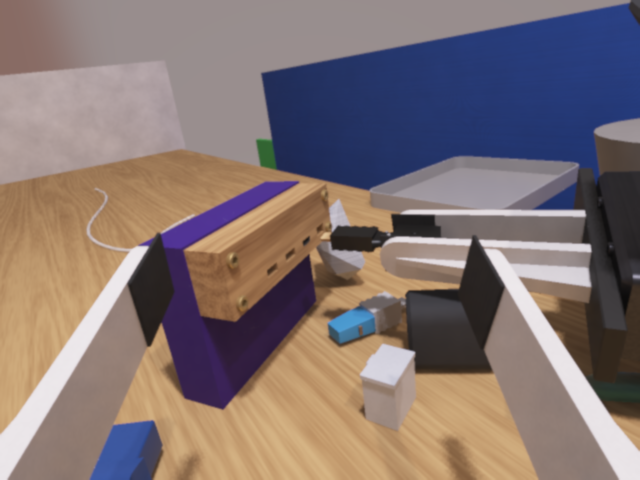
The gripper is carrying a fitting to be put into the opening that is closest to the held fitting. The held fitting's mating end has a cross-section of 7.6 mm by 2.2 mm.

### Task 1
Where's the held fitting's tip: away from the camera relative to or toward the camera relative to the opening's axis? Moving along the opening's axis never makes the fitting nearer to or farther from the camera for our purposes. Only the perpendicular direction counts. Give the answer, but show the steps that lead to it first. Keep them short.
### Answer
Tip at [322, 237], opening at [306, 241]
Gap along the axis ≈ 8.2 mm
Pushed straight in, it lands at [309, 236]
Its miss has a component of 2.4 px away from the camera
Scale that way ≈ 0.86 px/mm
Offset = 2.4 / 0.86 = 2.8 mm
Answer: away
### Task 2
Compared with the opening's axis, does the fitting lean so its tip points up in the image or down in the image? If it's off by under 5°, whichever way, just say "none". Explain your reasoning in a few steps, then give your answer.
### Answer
Tip at [322, 237]
20 mm back along its center line: [358, 238]
If it were straight, that would be at [358, 239]
The difference has a component of 0.4 px up in the image
At about 1.97 px/mm, that's 0.4 / 1.97 = 0.2 mm
Its tail end leans asin(0.2 / 20) = 1° that way, so its tip points down in the image
Answer: none
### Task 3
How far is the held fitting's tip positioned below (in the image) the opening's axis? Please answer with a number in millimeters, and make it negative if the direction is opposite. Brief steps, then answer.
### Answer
Tip at [322, 237], opening at [306, 241]
Gap along the axis ≈ 8.2 mm
Pushed straight in, it lands at [309, 236]
Its miss has a component of 5.0 px up in the image
Scale that way ≈ 1.87 px/mm
Offset = 5.0 / 1.87 = 2.7 mm
Answer: -2.7
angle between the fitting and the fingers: 2°
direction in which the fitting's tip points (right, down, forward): [-0.91, -0.04, 0.42]
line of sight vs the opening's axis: 62°
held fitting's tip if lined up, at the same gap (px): [320, 242]
